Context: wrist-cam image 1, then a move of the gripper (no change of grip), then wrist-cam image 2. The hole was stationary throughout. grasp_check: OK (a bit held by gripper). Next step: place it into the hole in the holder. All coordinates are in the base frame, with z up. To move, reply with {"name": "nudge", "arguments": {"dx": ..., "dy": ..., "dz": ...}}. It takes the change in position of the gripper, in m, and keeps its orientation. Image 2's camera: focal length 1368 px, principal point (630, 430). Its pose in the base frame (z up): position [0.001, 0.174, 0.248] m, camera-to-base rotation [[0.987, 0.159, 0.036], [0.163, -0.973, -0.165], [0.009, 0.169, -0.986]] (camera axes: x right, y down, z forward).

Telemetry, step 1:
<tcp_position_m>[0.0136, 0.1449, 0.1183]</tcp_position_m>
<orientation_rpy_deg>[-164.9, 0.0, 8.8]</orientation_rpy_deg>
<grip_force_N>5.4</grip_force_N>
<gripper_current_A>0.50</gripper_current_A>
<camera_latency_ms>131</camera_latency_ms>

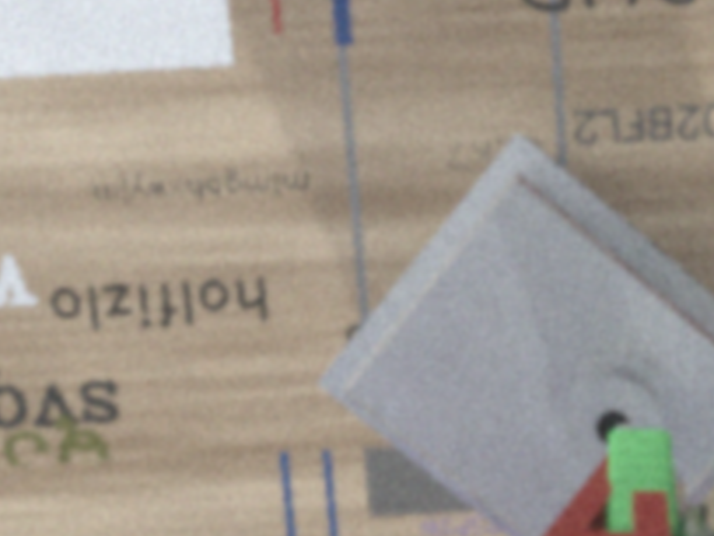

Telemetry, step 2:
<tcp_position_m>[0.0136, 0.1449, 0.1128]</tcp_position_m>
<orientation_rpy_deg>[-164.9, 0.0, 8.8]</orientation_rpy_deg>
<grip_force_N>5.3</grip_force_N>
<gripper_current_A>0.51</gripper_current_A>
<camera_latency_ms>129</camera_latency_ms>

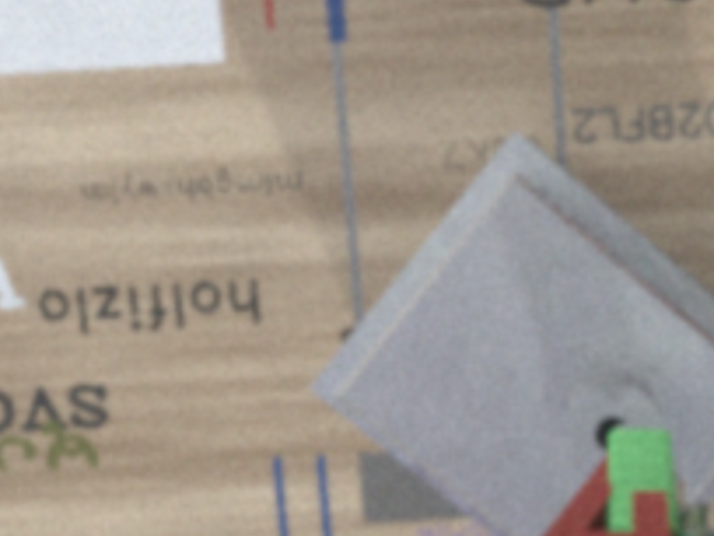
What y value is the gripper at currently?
0.1449 m

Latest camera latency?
129 ms

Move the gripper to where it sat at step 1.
{"name": "nudge", "arguments": {"dx": 0.0000, "dy": 0.0000, "dz": 0.0055}}

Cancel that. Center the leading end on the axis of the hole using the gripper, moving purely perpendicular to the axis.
{"name": "nudge", "arguments": {"dx": -0.0019, "dy": -0.0002, "dz": 0.0000}}
